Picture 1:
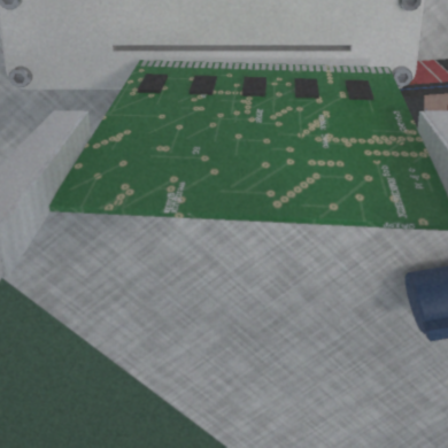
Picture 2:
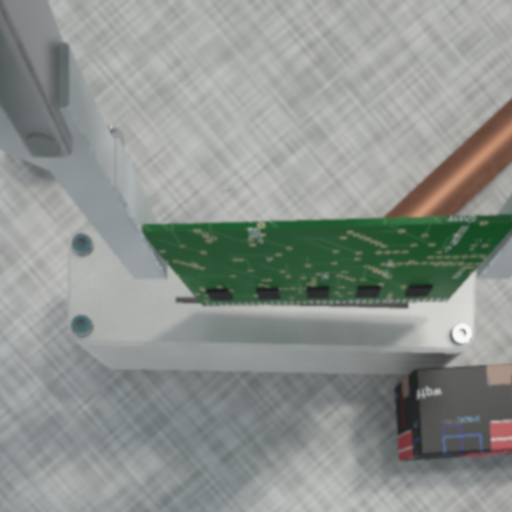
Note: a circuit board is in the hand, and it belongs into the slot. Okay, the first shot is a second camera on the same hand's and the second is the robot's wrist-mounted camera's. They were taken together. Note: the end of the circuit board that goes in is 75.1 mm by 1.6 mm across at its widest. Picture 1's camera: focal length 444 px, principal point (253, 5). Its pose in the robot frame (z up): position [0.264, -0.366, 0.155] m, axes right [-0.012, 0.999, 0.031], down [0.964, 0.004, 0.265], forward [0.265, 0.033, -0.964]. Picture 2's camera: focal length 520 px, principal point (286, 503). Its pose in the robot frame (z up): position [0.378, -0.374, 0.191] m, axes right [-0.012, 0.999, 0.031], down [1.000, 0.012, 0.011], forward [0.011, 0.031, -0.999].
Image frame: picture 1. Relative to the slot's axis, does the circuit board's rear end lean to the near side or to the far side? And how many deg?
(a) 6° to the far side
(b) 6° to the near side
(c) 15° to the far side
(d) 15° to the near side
a
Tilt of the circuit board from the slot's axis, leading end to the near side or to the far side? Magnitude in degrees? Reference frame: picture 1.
6° to the near side
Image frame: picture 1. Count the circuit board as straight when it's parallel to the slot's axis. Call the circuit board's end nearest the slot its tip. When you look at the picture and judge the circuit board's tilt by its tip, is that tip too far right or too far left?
The tip is too far right.
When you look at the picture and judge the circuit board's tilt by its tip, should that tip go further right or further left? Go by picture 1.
The tip should go further left.
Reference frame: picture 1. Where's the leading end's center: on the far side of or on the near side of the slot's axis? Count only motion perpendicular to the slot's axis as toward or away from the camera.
far side
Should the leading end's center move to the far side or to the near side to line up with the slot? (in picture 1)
near side
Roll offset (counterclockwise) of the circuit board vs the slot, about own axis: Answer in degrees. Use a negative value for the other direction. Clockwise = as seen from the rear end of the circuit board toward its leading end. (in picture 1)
1
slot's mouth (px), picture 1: (232, 48)
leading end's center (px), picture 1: (262, 65)
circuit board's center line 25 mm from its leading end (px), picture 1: (258, 114)
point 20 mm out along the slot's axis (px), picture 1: (231, 74)
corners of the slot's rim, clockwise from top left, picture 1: (116, 45), (347, 45), (346, 51), (116, 51)
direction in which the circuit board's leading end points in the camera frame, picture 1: [0.06, -0.36, 0.93]
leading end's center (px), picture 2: (323, 301)
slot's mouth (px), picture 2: (292, 302)
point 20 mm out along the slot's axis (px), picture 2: (295, 276)
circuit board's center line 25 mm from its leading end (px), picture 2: (323, 275)
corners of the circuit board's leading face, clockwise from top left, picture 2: (207, 301), (441, 296), (441, 302), (207, 306)
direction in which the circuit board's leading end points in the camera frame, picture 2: [0.06, -0.11, 0.99]
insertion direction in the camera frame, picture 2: [-0.03, -0.01, 1.00]
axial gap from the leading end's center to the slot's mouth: 7.9 mm
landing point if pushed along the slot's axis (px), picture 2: (320, 310)
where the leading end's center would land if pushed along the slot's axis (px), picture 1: (261, 55)
